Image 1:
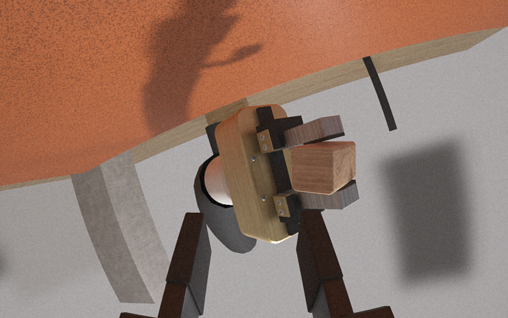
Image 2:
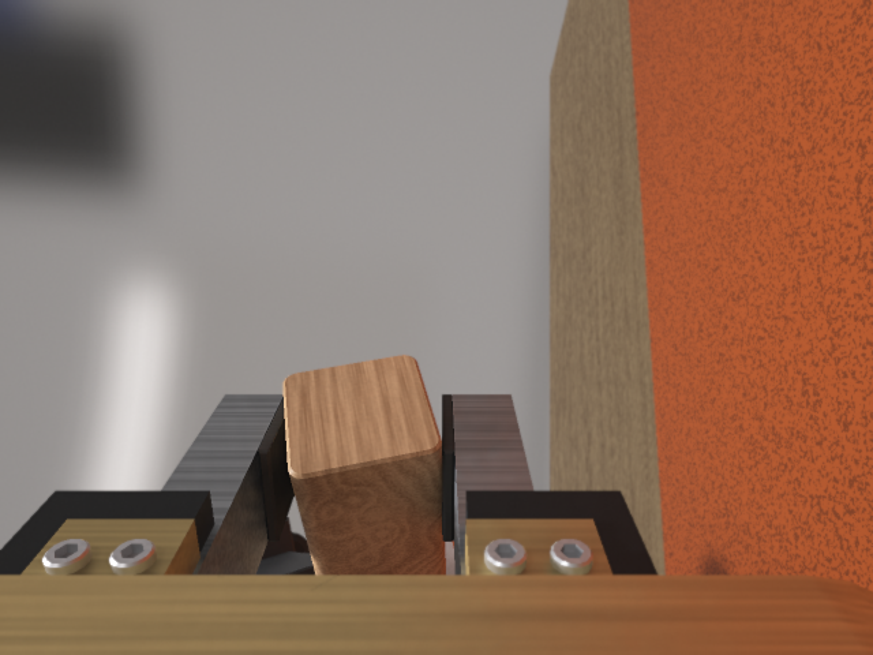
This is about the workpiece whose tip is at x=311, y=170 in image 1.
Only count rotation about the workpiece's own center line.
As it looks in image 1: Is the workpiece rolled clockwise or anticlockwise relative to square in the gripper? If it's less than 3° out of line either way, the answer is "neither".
clockwise
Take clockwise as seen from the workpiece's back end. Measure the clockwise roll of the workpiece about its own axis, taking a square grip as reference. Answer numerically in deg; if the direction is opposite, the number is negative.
-13
